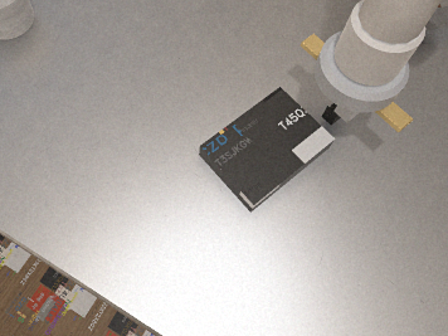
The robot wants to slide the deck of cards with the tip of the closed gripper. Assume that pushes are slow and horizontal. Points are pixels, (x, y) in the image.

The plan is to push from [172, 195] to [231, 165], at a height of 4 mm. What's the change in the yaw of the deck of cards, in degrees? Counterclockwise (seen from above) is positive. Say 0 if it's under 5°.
0
